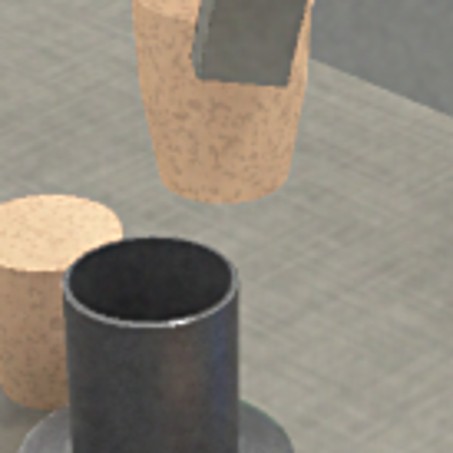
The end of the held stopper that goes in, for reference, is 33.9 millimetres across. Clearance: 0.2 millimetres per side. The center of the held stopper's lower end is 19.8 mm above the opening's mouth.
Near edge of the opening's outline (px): (150, 322)
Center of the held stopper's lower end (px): (223, 171)
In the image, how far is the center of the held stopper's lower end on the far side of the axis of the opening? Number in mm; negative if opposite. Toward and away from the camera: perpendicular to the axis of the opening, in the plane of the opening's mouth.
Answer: 9
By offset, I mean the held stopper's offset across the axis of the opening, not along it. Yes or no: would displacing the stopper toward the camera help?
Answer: Yes
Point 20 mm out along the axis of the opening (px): (147, 193)
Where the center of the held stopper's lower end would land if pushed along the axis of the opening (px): (224, 255)
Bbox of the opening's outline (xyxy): [68, 237, 232, 322]
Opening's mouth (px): (150, 278)
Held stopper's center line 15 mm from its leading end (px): (223, 105)
